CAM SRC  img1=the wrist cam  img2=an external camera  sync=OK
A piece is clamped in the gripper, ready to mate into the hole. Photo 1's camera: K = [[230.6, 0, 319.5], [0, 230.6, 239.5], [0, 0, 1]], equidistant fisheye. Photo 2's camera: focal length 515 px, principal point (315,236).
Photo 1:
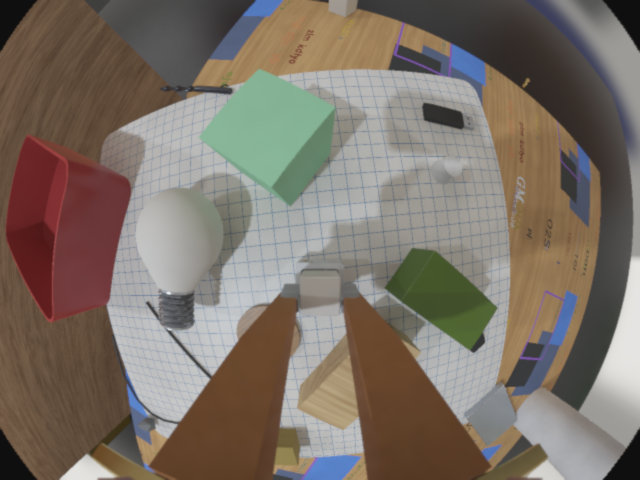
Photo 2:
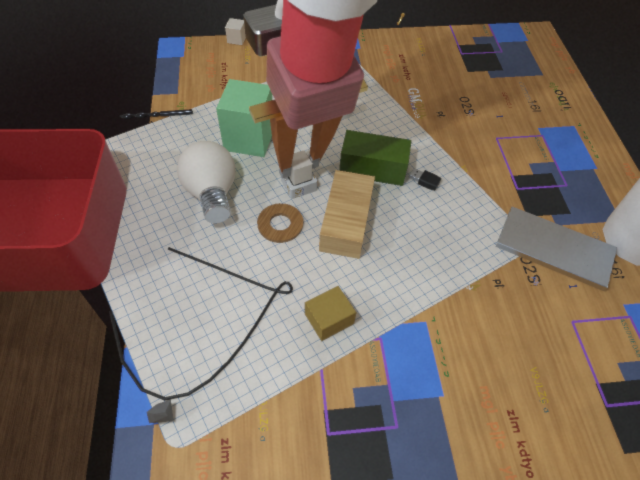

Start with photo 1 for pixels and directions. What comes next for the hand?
It's lined up and straight, so push it straight in.
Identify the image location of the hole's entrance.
(319,287)
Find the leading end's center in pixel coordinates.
(320,287)
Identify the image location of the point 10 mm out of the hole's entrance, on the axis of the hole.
(319,290)
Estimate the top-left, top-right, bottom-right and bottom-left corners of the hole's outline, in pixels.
(301,269), (337,269), (337,303), (302,303)
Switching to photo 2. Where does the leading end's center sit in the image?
(299,175)
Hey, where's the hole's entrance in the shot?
(298,175)
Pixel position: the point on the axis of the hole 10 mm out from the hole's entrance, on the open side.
(298,169)
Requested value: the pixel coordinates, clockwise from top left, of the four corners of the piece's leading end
(286,171), (304,165), (311,179), (293,184)
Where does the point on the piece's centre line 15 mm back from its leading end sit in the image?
(298,165)
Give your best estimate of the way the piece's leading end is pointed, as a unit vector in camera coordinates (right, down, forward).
[-0.02, 0.56, 0.83]
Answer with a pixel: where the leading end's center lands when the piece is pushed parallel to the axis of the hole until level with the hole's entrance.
(299,175)
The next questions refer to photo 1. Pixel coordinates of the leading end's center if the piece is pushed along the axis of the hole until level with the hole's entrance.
(320,287)
